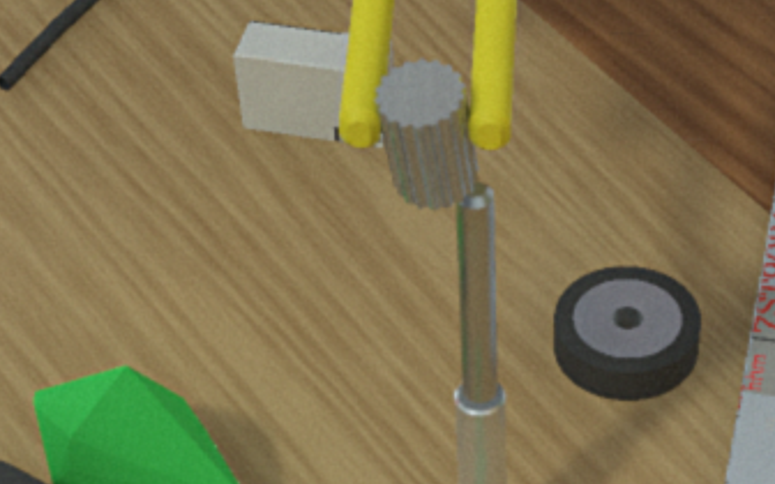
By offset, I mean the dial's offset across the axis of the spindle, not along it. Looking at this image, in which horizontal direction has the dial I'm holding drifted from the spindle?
To the left.

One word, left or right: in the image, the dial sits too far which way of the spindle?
left

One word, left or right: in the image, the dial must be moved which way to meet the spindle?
right

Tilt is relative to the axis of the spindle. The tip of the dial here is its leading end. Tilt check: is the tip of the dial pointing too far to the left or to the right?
right

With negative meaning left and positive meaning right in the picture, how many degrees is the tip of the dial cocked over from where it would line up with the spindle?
5°

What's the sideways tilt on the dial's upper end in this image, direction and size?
Left, 5°

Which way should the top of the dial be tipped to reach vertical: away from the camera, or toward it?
away

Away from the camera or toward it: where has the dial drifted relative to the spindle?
Toward it
